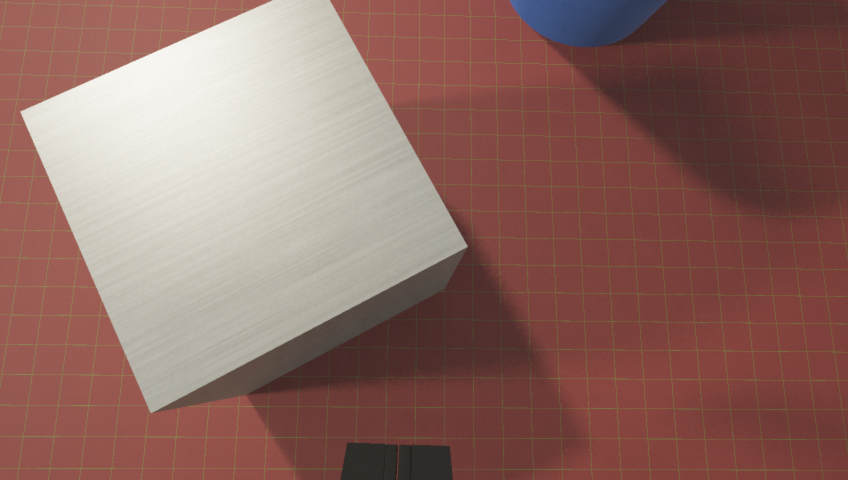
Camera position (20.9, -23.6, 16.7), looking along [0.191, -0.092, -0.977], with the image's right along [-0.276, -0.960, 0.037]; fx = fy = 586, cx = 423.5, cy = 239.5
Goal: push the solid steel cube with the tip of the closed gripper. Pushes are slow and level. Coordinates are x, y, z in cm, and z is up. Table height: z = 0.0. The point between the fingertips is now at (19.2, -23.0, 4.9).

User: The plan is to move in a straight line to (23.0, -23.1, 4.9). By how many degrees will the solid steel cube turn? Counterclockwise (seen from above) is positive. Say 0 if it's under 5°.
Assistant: 6

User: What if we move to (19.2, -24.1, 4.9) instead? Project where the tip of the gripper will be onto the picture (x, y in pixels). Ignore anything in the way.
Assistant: (452, 447)
